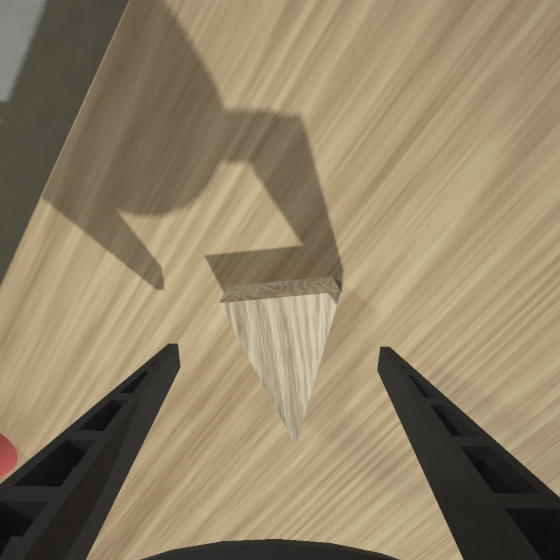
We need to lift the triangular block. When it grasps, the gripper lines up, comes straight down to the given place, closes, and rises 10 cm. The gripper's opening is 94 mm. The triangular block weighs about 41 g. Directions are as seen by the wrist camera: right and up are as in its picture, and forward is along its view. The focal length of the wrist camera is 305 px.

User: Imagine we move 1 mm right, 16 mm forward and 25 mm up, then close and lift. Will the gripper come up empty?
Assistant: No

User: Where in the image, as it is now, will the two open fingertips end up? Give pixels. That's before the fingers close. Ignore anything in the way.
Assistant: (190, 299) and (370, 302)

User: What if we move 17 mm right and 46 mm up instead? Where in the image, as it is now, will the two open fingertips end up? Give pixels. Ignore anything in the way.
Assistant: (214, 258) and (413, 261)

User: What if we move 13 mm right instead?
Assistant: (207, 355) and (407, 358)

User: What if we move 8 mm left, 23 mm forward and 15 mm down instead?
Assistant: (178, 372) and (350, 374)

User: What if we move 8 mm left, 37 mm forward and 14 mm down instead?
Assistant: (186, 363) and (345, 366)
